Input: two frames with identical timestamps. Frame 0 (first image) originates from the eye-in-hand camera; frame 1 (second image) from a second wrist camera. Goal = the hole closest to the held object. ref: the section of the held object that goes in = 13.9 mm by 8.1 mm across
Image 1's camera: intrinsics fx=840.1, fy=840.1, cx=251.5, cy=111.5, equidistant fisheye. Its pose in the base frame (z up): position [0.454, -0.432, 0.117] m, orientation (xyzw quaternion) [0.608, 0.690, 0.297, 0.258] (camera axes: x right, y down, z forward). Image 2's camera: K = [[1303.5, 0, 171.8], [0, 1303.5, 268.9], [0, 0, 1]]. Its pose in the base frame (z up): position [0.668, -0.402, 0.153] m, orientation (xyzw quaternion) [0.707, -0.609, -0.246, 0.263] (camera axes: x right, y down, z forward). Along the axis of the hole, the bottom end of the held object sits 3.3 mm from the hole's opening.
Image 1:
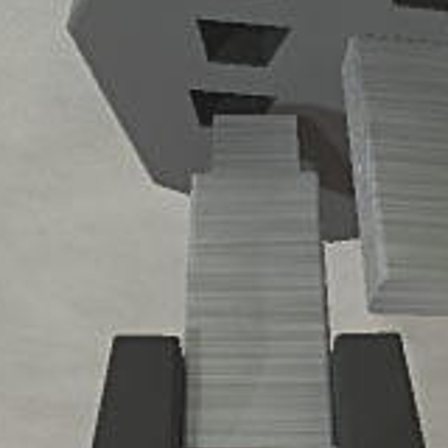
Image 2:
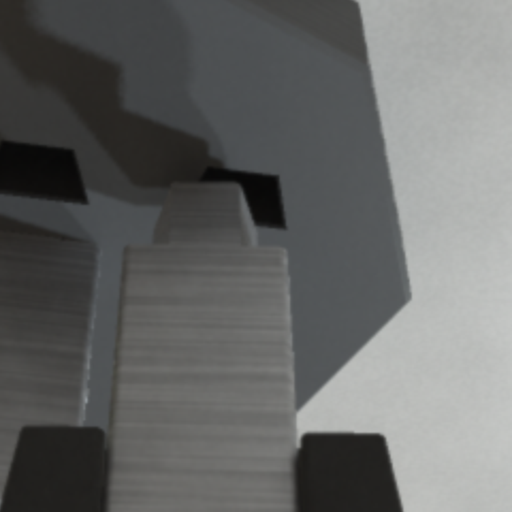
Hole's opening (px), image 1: (230, 111)
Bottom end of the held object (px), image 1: (255, 130)
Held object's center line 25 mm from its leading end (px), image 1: (256, 250)
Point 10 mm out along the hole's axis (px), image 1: (229, 155)
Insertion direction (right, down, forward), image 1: [-0.01, -0.72, 0.69]
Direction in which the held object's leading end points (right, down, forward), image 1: [-0.01, -0.72, 0.69]
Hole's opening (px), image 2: (237, 197)
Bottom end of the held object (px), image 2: (205, 205)
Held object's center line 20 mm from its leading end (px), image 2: (204, 310)
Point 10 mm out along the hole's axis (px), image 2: (238, 246)
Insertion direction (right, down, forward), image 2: [0.03, -0.67, 0.74]
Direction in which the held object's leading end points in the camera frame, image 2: [0.03, -0.67, 0.74]
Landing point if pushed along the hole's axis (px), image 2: (205, 189)
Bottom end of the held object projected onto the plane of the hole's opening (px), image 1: (254, 116)
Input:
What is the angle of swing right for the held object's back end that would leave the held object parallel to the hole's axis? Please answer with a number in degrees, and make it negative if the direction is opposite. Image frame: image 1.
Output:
0.0
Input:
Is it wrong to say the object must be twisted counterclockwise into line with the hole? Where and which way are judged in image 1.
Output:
Yes
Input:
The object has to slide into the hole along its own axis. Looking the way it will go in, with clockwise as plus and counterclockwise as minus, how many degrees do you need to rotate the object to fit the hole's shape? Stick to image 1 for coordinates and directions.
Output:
+7.9°
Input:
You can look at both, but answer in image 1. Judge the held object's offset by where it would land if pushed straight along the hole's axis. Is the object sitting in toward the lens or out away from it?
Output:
out
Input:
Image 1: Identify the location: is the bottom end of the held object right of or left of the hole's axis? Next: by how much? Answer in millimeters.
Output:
4.3 mm right
